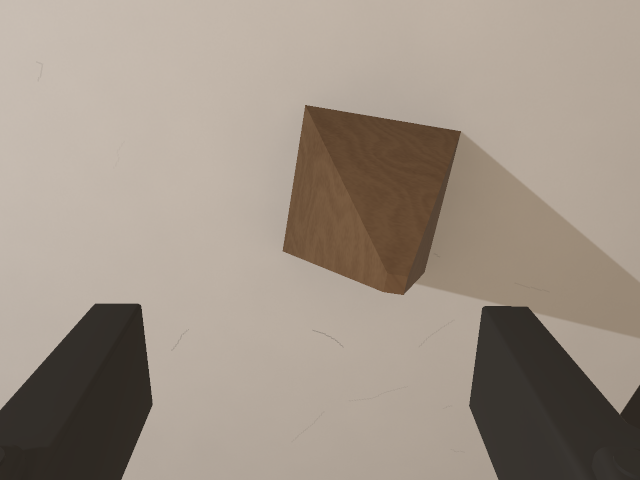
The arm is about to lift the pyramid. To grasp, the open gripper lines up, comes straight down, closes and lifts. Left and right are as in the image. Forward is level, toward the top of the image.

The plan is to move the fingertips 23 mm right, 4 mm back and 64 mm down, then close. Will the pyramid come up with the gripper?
Yes

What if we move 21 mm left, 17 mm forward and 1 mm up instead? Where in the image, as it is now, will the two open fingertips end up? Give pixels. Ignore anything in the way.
(19, 276) and (371, 278)

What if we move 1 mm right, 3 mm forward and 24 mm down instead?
(178, 286) and (453, 288)

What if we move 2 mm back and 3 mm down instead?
(153, 357) and (469, 359)
